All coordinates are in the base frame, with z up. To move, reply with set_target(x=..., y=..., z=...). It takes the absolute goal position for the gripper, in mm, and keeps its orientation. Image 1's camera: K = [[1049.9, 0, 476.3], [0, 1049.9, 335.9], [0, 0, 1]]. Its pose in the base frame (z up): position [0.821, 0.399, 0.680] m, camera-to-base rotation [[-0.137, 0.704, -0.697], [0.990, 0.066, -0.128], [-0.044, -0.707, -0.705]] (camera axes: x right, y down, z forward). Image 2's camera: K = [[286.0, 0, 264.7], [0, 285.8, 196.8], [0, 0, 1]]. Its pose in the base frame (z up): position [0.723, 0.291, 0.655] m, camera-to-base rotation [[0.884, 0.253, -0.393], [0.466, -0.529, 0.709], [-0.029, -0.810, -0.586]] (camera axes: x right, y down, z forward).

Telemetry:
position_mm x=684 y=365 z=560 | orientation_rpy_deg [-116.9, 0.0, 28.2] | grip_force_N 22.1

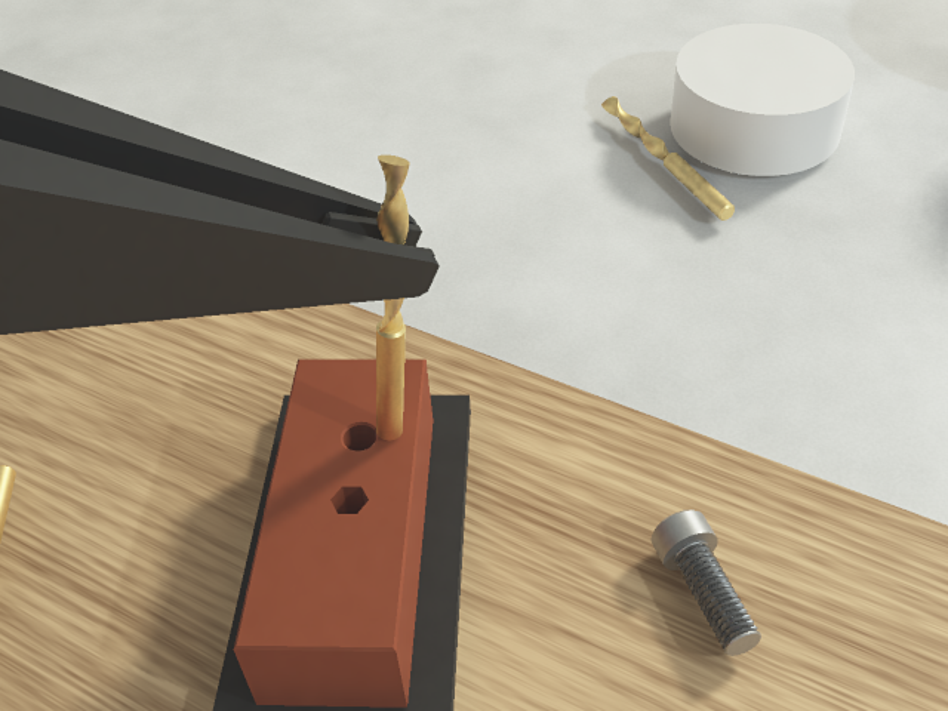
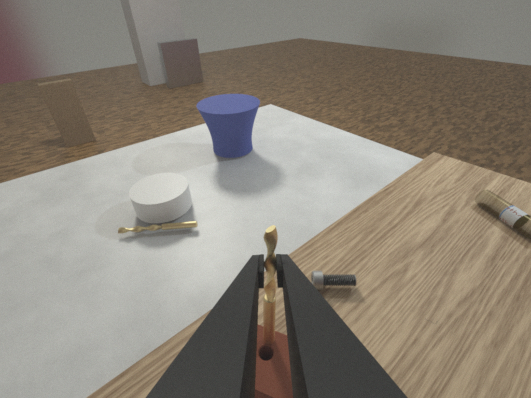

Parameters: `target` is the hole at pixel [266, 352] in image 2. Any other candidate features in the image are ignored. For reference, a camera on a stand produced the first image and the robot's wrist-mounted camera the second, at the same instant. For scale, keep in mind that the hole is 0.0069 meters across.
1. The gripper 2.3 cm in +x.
set_target(x=707, y=365, z=560)
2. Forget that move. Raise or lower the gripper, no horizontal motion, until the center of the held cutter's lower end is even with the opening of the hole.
set_target(x=684, y=365, z=560)
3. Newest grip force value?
22.1 N
